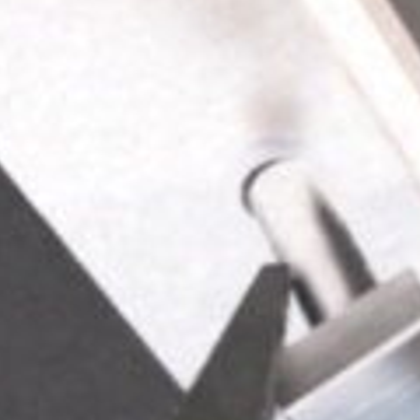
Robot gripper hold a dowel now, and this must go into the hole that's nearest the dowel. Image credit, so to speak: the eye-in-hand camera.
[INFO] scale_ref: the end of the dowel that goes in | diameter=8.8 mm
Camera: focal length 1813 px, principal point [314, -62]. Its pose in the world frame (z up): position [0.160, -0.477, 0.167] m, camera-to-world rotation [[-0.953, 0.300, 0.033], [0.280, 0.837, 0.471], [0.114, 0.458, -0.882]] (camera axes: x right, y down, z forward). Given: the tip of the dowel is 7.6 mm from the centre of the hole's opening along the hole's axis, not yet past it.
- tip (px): [286, 192]
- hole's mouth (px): [280, 192]
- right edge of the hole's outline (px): [319, 185]
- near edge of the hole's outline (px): [274, 159]
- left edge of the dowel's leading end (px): [249, 204]
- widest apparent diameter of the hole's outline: 81 px
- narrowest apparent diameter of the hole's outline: 66 px
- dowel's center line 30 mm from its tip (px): [376, 367]
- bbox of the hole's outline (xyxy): [239, 158, 319, 225]
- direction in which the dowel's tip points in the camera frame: [-0.31, -0.46, 0.83]
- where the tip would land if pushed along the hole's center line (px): [279, 155]
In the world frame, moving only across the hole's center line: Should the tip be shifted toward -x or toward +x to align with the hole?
+x
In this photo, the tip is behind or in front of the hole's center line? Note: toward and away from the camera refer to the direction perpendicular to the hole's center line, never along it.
in front
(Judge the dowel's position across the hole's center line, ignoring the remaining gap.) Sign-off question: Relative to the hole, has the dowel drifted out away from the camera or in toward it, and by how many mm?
In toward the camera, 5.2 mm
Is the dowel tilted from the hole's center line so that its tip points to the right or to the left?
left
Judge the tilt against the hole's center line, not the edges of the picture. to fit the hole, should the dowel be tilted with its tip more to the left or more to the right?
right
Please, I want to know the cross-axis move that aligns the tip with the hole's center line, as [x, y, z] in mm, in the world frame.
[1.5, 5.0, 0.0]
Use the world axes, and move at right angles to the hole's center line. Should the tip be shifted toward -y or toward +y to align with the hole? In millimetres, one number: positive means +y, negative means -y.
5.0
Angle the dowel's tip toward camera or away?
away
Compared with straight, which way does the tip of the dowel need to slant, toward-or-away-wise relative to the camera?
Away from the camera
